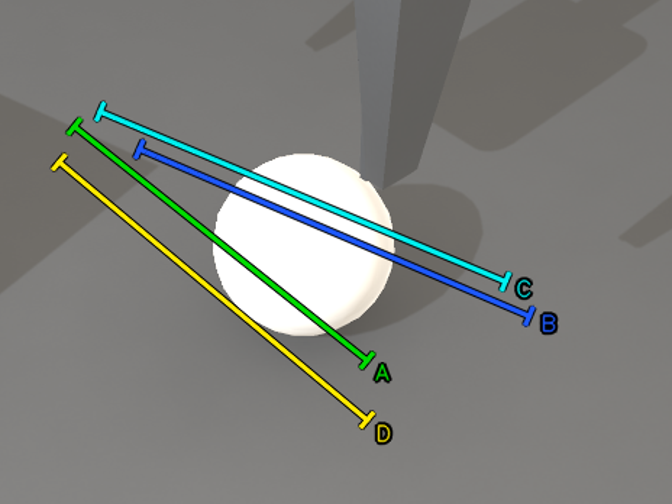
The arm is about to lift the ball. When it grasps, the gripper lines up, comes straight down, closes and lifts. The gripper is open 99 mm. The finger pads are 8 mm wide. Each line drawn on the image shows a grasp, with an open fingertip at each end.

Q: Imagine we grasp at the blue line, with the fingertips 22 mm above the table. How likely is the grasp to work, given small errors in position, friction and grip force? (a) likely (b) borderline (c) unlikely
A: a
